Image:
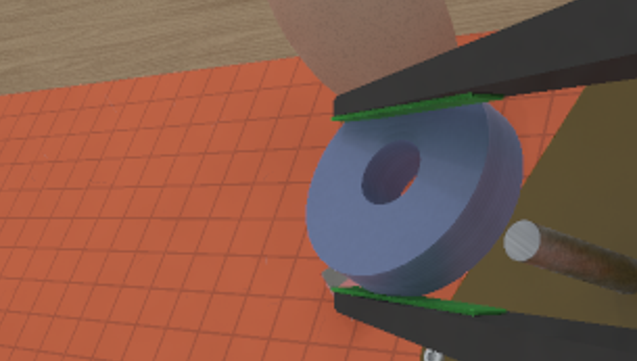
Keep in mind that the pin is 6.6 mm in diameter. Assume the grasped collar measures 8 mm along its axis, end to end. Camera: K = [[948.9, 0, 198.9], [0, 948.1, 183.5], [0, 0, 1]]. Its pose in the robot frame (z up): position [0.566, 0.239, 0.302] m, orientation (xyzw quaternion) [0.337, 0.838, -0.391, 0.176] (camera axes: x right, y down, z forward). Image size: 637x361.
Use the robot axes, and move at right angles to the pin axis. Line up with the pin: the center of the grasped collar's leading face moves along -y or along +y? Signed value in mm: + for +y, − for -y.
-5

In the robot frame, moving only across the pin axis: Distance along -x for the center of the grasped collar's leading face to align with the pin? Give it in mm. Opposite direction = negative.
-3

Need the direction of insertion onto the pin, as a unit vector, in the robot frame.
[-0.38, 0.00, -0.93]

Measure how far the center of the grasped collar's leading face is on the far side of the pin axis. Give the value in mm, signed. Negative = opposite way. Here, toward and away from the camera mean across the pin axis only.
-5

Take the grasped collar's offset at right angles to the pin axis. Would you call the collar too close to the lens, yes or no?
Yes

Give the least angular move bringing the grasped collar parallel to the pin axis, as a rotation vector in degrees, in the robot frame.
[-7, 11, 3]

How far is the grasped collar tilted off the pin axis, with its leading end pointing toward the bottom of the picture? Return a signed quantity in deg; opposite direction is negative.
13

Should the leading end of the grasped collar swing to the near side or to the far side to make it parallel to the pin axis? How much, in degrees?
far side, 4°

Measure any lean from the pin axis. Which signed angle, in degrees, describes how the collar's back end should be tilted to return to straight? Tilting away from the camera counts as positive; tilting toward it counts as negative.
-4°
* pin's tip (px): (521, 240)
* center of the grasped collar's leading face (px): (426, 198)
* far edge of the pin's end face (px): (505, 234)
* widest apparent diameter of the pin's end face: 41 px
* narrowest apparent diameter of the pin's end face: 35 px
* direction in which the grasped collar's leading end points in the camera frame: [0.73, 0.45, 0.52]
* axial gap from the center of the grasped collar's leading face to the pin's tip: 30 mm
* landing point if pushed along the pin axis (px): (552, 241)
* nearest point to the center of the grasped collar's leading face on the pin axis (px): (396, 198)
